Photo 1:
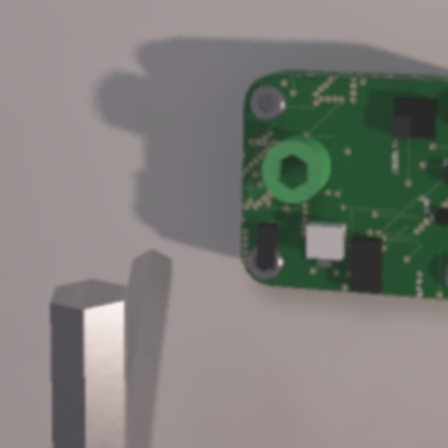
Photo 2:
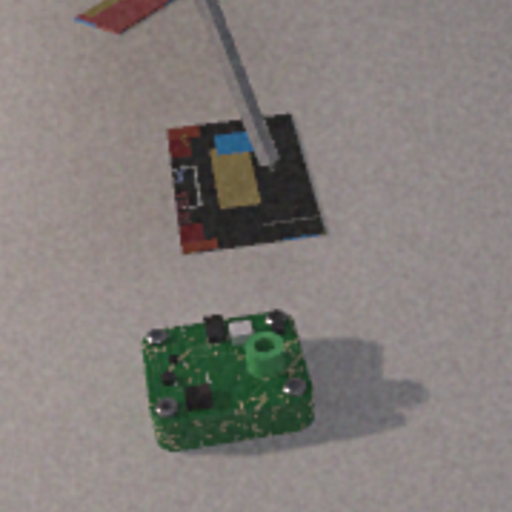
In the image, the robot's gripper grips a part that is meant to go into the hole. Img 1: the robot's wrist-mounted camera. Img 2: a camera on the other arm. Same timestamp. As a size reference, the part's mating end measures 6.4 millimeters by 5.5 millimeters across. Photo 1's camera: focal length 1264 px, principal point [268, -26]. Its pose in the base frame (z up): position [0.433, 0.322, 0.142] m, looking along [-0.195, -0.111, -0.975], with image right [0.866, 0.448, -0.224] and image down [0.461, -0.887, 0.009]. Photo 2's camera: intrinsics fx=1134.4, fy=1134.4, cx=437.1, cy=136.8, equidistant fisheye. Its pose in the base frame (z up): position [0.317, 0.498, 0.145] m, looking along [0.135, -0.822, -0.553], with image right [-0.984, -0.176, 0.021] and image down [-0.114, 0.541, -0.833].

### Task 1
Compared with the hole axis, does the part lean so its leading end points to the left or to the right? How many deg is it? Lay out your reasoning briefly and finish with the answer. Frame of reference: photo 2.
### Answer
Leading end at [269, 160]
30 mm back along its center line: [232, 66]
If it were straight, that would be at [262, 65]
The difference has a component of 30.6 px to the left
At about 3.84 px/mm, that's 30.6 / 3.84 = 8.0 mm
Its rear end leans asin(8.0 / 30) = 15° that way, so its leading end points to the right
Answer: 15° right

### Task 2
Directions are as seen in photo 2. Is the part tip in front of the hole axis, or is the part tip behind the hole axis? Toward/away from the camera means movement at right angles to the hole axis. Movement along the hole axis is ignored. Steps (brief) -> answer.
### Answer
Photo 2: leading end at [269, 160], hole at [264, 345]
Photo 1: leading end at [152, 269], hole at [292, 172]
Let g be the gap along the axis, d the offset away from photo 2's camera, and s the offset to the right in photo 2
s ≈ 6.3 mm
In photo 2 it looks 49.7 mm out along the axis: 0.72 g + 0.69 d - 0.01 s = 49.7
In photo 1 it looks -1.4 mm across the axis (down is positive): 0.7 d - 0.72 s = -1.4
Solving: g = 64.8 mm, d = 4.5 mm
Answer: behind

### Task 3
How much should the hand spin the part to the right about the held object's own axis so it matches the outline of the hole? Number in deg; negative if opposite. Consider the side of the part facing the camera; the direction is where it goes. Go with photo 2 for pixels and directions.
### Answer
0

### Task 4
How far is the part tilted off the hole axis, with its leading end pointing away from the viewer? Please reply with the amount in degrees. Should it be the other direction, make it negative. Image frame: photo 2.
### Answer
-5
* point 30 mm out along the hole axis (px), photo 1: [255, 200]
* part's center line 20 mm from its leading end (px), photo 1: [143, 325]
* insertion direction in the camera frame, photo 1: [0.22, -0.01, 0.97]
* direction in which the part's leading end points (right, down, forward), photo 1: [-0.03, -0.13, 0.99]
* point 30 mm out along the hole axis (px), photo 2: [256, 270]
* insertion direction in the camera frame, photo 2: [-0.02, 0.83, 0.55]
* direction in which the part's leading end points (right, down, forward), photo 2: [0.26, 0.83, 0.50]
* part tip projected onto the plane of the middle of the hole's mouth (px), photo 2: [283, 333]
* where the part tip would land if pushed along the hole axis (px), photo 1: [257, 190]

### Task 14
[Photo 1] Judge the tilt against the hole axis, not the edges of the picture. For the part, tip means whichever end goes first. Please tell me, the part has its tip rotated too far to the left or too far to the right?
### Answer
Too far to the left.

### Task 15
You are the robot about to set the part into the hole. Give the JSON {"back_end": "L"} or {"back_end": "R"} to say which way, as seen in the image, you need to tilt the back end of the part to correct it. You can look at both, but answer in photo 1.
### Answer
{"back_end": "L"}

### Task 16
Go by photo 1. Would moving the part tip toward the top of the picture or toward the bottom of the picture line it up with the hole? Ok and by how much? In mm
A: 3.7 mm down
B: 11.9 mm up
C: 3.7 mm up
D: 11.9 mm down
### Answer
C

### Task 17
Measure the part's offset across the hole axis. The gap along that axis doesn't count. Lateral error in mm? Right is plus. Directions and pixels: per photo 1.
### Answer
-6.8 mm
